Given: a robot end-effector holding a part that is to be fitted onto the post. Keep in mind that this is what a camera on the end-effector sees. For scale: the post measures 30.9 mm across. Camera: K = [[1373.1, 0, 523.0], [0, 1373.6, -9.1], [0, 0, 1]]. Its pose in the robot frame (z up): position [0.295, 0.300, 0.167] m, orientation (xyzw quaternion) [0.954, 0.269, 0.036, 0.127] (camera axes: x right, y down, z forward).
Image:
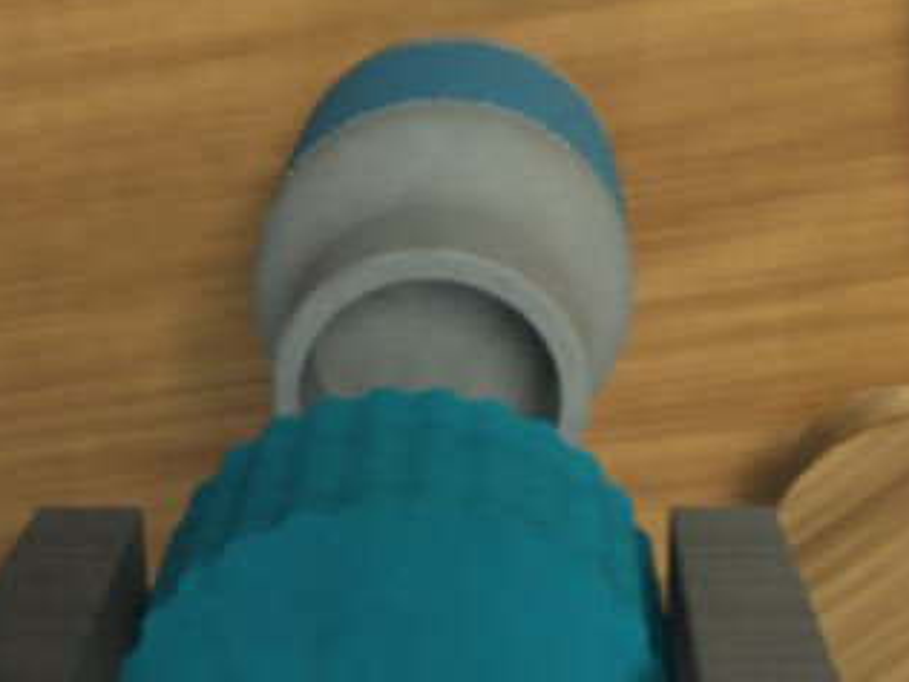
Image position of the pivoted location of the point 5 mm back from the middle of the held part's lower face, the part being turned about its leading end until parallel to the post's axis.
(406, 656)
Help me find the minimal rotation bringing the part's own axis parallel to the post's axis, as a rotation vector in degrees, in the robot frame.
[0, 0, 0]
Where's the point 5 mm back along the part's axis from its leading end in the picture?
(406, 656)
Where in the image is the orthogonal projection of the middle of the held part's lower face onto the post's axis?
(405, 607)
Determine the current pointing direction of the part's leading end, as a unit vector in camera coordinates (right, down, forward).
[0.00, -0.26, 0.97]
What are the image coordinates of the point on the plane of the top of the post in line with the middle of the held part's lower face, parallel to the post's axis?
(435, 398)
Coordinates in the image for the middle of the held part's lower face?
(412, 607)
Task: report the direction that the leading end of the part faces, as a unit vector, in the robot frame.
[0.00, 0.00, -1.00]
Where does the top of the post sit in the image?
(430, 398)
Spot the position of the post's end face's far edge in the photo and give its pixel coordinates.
(415, 530)
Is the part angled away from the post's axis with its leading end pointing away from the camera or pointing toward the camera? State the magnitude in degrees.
0°
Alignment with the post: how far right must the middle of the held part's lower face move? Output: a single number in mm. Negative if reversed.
-0.5
